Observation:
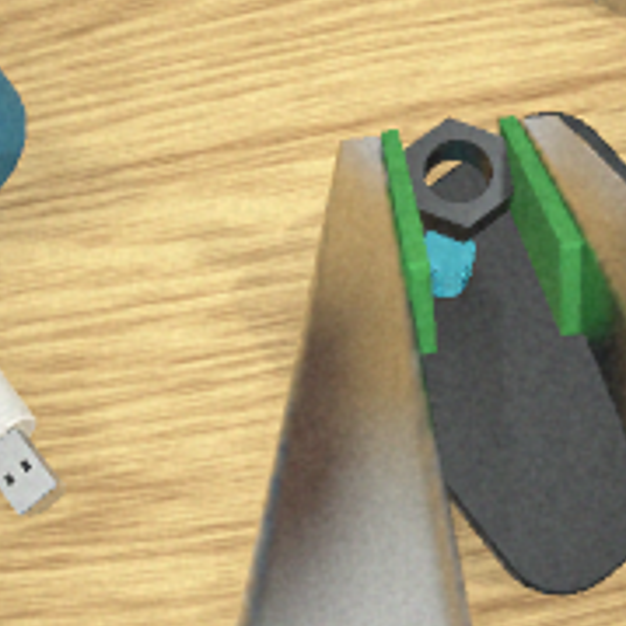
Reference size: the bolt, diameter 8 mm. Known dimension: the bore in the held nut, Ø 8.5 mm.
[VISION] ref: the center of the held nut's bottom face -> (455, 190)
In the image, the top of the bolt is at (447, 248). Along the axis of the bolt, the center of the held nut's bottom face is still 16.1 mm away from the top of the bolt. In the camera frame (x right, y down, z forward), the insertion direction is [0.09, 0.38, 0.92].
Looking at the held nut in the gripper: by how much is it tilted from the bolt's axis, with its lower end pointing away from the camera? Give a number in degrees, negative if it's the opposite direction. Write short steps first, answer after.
If it were straight, the held nut would be seen about 21° from end-on
It's seen about 21° from end-on
Its top leans 21 - 21 = 0°
Final answer: 0
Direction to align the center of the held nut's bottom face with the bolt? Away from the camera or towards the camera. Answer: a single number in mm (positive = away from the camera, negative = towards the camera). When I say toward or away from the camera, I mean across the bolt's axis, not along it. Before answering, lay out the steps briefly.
Lower end at (455, 190), bolt at (447, 248)
Gap along the axis ≈ 16.1 mm
Pushed straight on, it lands at (449, 231)
Its miss has a component of 17.4 px away from the camera
Scale that way ≈ 6.6 px/mm
Offset = 17.4 / 6.6 = 2.6 mm
Final answer: -2.6
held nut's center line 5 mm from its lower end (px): (457, 176)
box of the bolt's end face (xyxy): [421, 223, 474, 274]
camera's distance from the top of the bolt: 14.3 cm
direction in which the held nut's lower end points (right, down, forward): [0.08, 0.38, 0.92]
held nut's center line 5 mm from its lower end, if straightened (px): (457, 176)
